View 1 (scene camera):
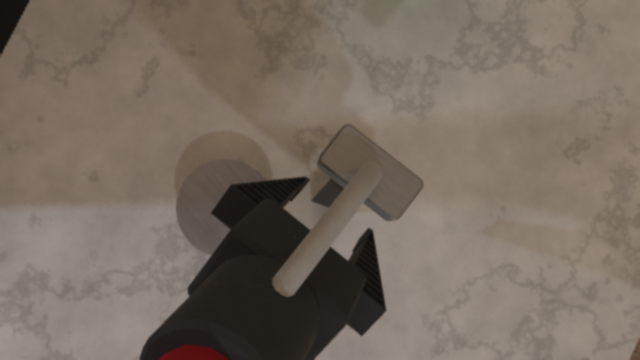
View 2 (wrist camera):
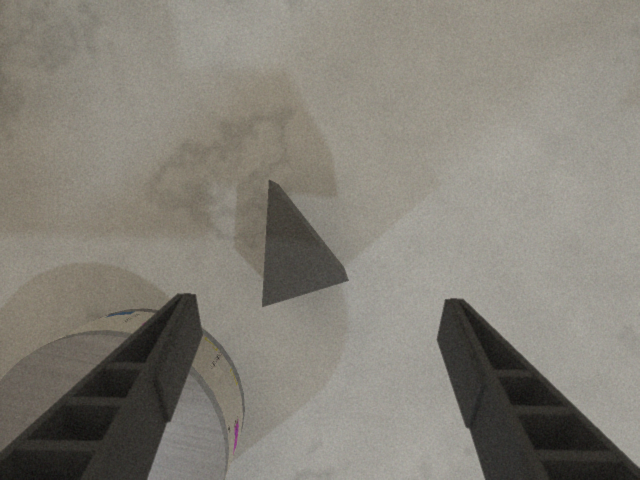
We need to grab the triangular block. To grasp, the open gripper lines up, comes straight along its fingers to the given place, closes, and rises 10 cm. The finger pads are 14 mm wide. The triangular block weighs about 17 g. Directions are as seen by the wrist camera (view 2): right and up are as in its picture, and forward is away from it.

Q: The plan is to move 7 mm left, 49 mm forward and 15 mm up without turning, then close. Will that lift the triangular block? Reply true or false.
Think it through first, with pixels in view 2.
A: Open fingertips: (220, 250) and (383, 253)
Their height above the table: 16 mm
Way in: clear.
The fingers overlap it by 19 mm from their tips.
Width at the pads: 29 mm
Once gripped, the pads press on it head-on.
Weight: about 17 g
Center of mass: (296, 251)
The pads can hold that.
Answer: true

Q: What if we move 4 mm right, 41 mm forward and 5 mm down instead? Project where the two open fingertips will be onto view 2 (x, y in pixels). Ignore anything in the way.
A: (244, 308) and (416, 311)

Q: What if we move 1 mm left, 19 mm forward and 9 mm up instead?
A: (217, 272) and (419, 276)
